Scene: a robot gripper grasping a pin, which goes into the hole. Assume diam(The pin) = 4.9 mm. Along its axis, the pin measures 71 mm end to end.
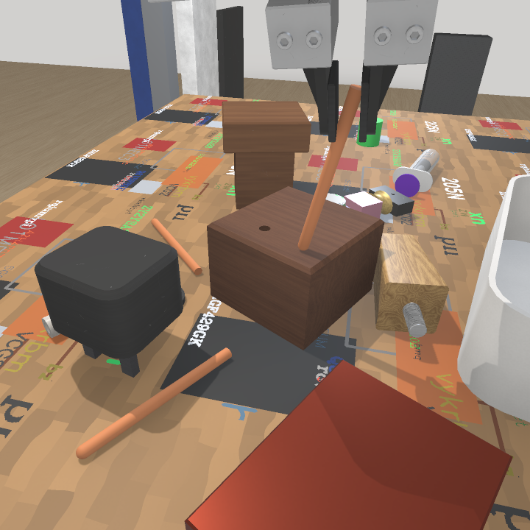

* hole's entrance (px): (264, 228)
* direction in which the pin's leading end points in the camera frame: [-0.20, 0.73, 0.65]

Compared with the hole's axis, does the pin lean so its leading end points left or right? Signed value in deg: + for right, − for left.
-10.8
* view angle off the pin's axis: 52.7°

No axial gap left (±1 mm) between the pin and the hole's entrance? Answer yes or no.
yes
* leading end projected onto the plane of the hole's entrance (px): (302, 249)
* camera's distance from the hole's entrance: 20.8 cm

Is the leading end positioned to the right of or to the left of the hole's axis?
right

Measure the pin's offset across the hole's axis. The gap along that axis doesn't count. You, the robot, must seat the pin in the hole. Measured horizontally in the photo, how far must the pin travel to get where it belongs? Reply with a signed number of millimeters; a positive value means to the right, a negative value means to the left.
-17.4 mm
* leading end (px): (302, 249)

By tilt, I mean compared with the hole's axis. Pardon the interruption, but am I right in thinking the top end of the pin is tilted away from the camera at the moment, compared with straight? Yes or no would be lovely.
No

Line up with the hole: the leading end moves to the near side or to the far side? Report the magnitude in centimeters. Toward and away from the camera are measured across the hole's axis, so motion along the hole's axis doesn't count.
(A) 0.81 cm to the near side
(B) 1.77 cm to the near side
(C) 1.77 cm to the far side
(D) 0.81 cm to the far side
C

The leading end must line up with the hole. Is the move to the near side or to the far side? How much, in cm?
1.77 cm to the far side
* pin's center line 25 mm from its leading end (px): (318, 202)
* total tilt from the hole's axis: 13.1°
